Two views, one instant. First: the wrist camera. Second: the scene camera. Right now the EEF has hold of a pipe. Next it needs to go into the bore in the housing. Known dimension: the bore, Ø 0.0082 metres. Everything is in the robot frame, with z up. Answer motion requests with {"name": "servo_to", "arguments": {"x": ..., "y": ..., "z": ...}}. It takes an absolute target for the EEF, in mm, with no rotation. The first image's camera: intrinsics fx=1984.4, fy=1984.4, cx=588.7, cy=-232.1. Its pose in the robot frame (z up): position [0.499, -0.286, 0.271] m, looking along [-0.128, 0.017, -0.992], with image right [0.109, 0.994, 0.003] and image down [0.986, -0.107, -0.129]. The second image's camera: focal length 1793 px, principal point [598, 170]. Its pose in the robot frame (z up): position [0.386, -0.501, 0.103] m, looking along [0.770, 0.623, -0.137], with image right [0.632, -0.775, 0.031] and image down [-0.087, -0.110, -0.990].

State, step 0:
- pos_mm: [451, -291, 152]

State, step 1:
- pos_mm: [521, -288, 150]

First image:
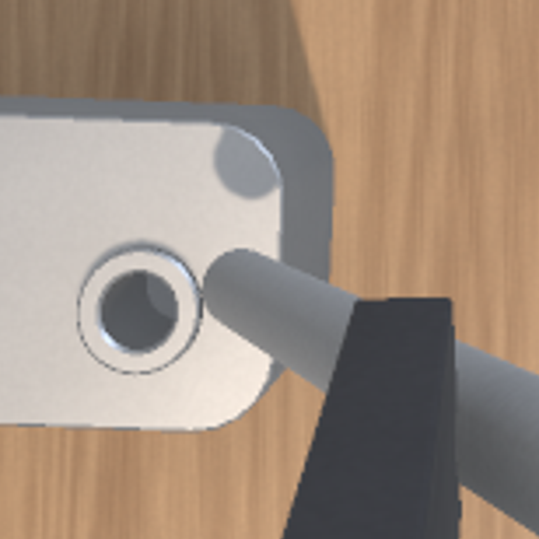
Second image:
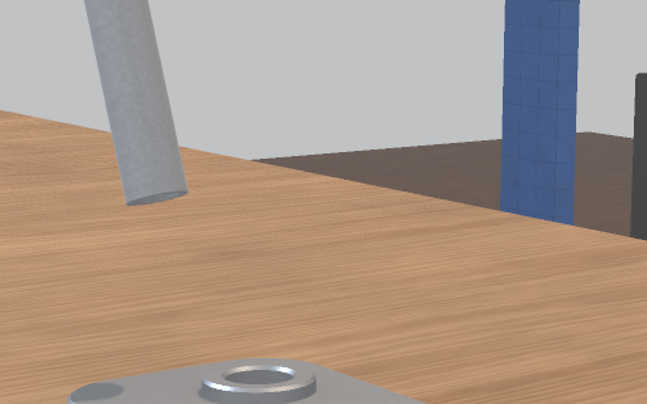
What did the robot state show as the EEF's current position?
[521, -288, 150]
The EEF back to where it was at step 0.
{"name": "servo_to", "arguments": {"x": 451, "y": -291, "z": 152}}
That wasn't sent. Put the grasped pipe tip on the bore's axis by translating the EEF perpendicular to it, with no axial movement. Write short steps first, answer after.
Now at [521, -288, 150]
Move by [4, -15, 0]
x: 521 + 4 = 525
y: -288 - 15 = -303
z: 150 + 0 = 150
Final answer: {"name": "servo_to", "arguments": {"x": 525, "y": -303, "z": 150}}
